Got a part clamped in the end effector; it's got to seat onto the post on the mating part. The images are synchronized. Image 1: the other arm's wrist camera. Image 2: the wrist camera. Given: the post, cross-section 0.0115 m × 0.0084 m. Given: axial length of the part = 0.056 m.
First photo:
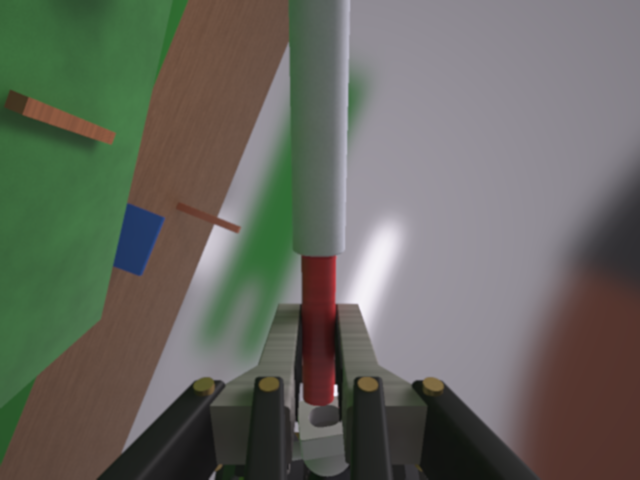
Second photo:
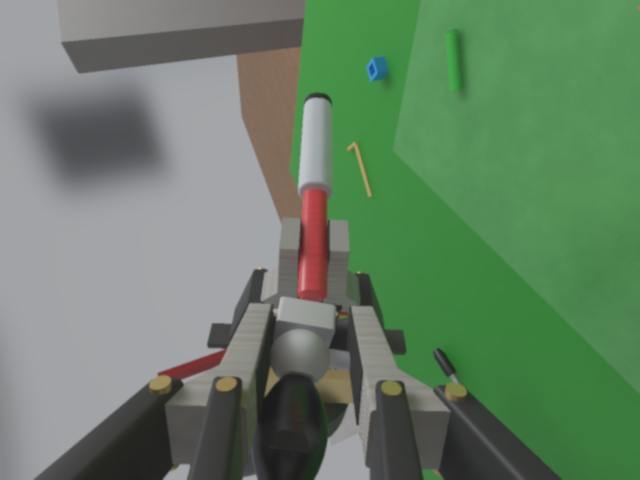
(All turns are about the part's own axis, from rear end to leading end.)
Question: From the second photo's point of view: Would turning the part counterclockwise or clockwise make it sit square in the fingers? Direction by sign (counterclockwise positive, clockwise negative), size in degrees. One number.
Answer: +8
